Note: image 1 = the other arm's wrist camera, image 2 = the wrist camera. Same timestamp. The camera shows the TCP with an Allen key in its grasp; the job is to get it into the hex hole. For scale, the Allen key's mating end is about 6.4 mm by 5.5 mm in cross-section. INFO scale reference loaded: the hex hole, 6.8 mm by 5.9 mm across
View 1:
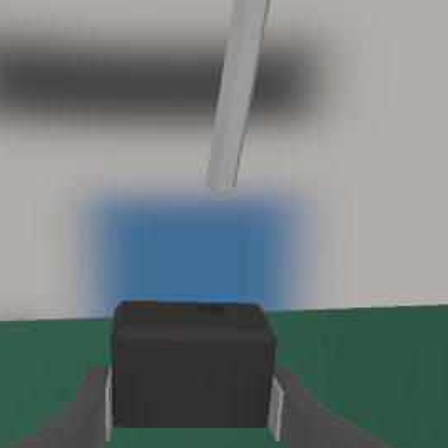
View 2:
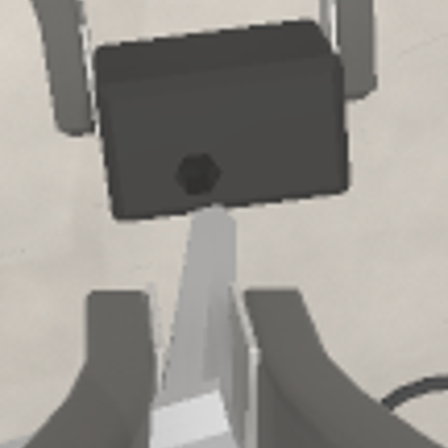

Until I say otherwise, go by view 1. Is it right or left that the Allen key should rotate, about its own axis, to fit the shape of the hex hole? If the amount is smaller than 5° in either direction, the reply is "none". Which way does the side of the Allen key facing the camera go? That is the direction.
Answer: Left
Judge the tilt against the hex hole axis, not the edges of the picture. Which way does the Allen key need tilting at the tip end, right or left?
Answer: Right
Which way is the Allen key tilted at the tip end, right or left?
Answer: Left
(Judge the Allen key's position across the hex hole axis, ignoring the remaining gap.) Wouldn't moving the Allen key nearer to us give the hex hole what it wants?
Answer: No
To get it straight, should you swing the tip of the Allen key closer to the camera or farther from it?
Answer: closer
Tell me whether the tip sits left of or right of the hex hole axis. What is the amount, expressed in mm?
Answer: 0 mm
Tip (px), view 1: [219, 187]
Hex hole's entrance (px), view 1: [211, 308]
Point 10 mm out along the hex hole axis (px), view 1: [213, 265]
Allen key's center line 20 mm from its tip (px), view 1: [238, 77]
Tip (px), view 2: [213, 228]
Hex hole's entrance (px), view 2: [198, 174]
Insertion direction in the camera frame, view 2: [-0.07, -0.42, 0.90]
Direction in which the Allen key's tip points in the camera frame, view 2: [0.04, -0.27, 0.96]
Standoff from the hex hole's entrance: 27 mm
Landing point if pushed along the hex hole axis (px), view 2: [195, 157]
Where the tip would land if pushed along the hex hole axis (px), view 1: [212, 312]
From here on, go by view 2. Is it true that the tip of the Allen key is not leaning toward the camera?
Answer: Yes
